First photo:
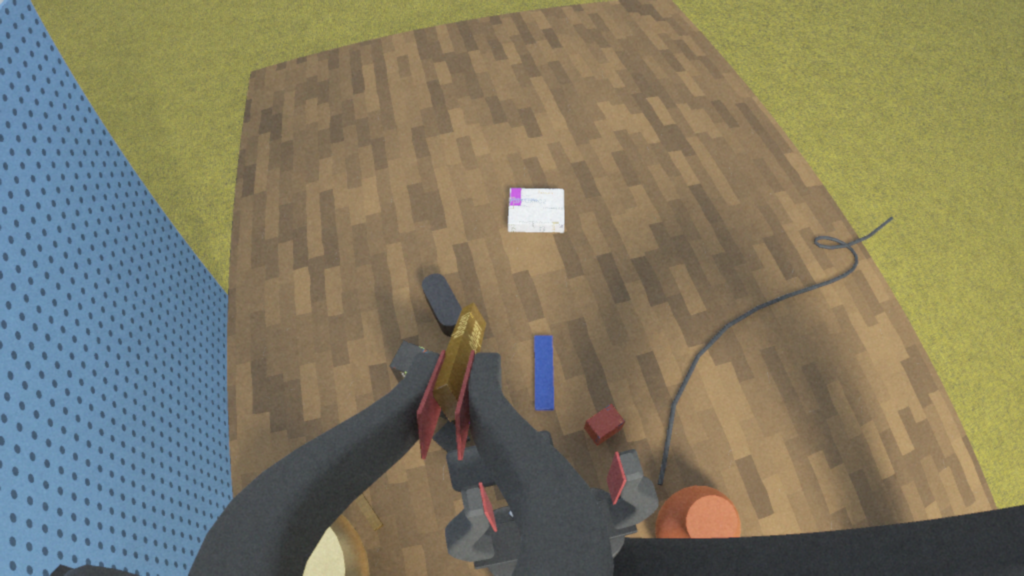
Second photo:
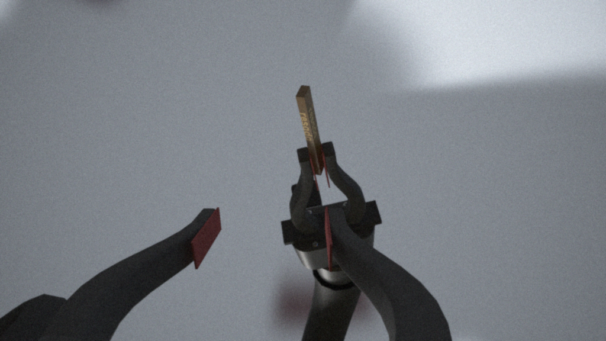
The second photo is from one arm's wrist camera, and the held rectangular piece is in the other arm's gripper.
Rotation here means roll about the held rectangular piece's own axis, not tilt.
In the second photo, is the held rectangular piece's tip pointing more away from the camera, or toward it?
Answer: toward

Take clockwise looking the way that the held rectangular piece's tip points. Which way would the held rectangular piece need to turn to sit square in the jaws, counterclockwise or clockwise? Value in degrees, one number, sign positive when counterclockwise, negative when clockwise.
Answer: -28
